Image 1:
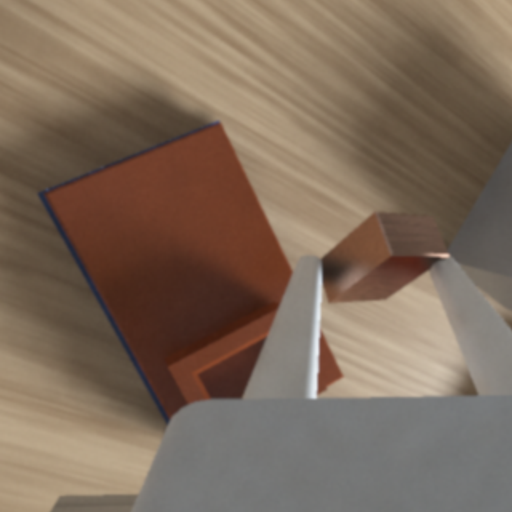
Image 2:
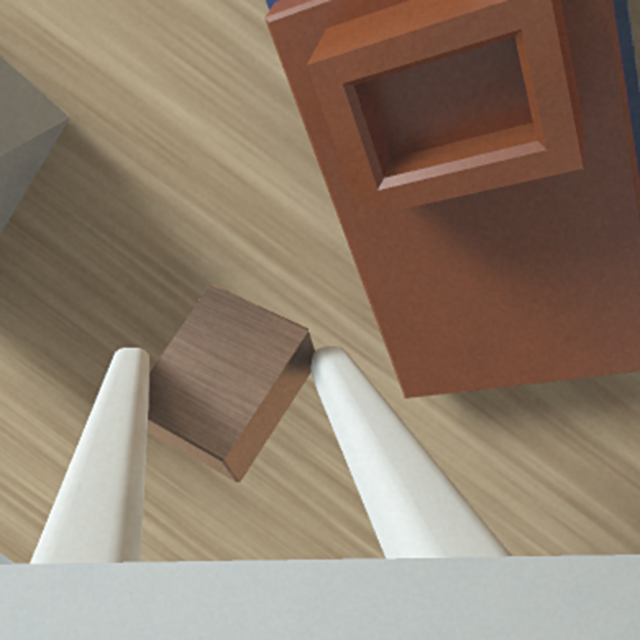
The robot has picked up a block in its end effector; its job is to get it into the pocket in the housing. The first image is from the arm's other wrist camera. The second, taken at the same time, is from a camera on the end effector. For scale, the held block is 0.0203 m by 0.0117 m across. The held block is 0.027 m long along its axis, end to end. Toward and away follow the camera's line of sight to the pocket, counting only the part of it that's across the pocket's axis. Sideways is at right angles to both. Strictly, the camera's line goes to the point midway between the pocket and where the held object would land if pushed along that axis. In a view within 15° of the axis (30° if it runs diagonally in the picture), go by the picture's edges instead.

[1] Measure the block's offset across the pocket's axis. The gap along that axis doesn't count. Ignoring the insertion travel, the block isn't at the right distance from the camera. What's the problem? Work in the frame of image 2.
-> It's too far from the camera.
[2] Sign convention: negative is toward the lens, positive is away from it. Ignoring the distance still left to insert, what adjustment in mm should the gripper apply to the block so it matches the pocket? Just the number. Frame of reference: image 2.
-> -33
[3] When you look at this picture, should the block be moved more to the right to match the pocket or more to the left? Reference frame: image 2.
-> right
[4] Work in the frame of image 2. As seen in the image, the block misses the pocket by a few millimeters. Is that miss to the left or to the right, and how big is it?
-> To the left, 17 mm
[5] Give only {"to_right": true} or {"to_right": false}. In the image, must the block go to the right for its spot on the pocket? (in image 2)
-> {"to_right": true}
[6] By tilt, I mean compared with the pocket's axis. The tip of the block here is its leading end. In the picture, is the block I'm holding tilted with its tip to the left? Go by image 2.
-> No
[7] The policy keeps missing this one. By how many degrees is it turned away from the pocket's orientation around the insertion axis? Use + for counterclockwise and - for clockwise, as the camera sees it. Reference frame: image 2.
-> -21°
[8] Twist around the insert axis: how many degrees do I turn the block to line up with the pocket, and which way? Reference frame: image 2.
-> 21°, counterclockwise
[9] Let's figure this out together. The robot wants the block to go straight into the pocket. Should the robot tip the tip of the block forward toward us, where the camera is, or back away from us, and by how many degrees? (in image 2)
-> Back away from us, 31 degrees.
